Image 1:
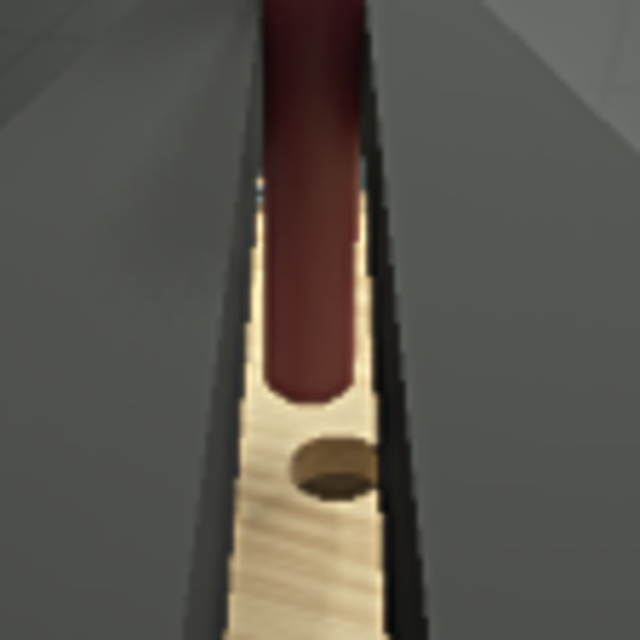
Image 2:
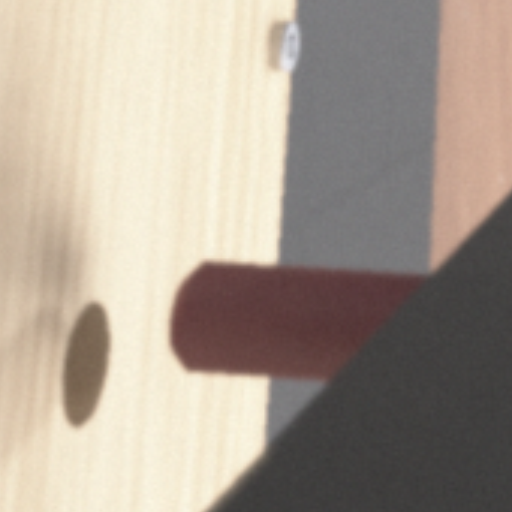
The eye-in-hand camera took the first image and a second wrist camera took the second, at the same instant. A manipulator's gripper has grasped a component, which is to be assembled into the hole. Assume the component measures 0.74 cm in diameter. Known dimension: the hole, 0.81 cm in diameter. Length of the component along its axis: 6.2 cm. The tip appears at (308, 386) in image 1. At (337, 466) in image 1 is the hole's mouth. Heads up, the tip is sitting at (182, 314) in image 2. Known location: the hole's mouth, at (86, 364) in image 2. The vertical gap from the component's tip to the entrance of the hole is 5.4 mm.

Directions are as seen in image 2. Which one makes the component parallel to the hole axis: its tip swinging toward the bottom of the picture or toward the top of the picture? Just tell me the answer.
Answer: down
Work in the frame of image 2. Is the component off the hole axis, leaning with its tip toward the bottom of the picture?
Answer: no
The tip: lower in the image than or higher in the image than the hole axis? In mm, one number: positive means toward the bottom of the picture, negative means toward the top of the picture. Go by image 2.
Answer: -3.3
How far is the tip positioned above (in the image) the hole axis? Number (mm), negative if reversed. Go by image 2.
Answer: +3.3
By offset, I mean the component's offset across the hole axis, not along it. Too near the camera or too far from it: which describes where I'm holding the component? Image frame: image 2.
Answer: Too far from it.
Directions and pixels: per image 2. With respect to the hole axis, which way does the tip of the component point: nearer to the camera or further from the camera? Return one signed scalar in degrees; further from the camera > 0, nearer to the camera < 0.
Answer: -1
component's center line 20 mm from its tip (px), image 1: (311, 161)
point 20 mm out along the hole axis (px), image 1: (331, 243)
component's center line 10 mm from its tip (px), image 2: (330, 324)
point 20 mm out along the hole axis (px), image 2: (388, 372)
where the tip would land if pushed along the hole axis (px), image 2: (102, 312)
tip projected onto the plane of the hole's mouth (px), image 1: (310, 443)
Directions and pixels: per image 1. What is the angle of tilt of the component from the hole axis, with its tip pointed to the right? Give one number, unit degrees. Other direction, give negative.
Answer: -2
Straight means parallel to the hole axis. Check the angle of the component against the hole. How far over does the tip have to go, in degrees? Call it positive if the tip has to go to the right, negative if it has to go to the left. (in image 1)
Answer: +2°
